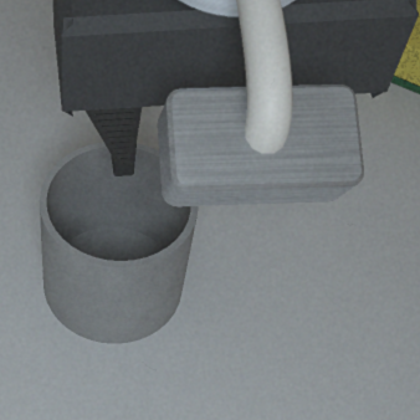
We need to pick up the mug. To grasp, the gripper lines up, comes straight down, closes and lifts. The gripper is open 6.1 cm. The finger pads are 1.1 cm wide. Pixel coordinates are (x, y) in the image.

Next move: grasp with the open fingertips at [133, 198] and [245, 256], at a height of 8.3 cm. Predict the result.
The fingers miss it, and close on air.
